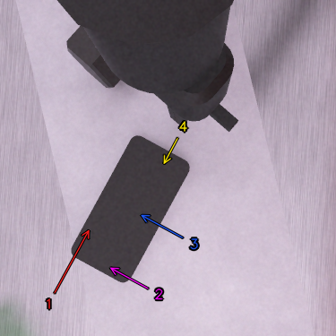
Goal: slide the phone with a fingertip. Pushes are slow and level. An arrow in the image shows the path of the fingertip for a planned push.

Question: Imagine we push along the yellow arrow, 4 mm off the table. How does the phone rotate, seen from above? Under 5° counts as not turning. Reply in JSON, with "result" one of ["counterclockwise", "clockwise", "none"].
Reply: {"result": "none"}
